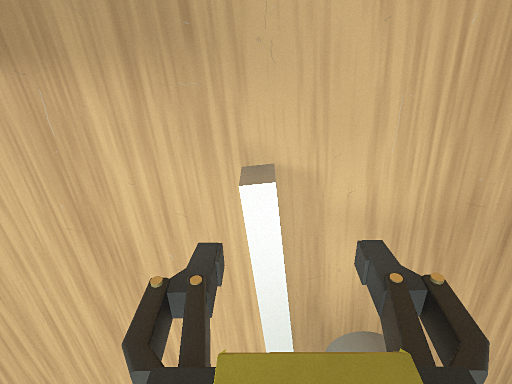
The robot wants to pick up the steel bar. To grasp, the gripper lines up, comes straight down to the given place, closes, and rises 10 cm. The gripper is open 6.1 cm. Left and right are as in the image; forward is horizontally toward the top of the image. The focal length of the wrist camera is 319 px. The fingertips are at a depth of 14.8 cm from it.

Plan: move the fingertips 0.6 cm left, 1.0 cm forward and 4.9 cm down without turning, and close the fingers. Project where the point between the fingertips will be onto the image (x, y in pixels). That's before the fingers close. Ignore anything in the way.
(273, 185)

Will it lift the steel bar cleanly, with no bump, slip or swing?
No.
